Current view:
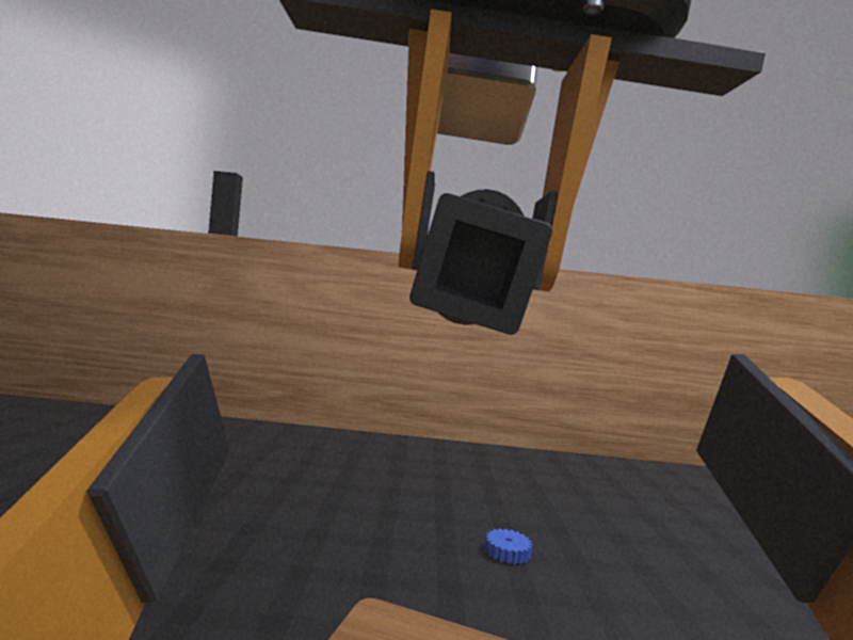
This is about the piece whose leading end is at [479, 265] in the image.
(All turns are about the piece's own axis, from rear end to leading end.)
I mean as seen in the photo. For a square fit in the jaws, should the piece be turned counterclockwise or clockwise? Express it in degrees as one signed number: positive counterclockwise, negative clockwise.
8

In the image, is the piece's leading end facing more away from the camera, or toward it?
toward

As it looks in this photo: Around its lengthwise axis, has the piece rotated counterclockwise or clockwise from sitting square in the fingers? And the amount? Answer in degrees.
clockwise, 8°
